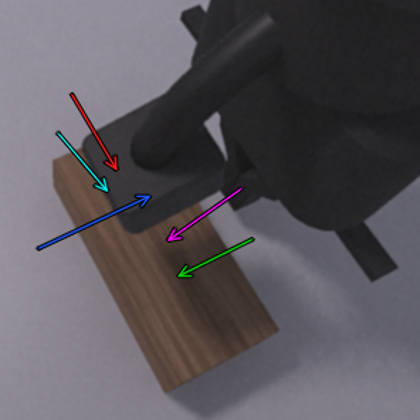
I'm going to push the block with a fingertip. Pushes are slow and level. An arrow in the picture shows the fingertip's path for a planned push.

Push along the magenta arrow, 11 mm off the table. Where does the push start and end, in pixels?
From (241, 188) to (168, 239)

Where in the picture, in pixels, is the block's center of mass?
(154, 250)

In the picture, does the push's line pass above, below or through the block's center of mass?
Through it

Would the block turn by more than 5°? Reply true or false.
false
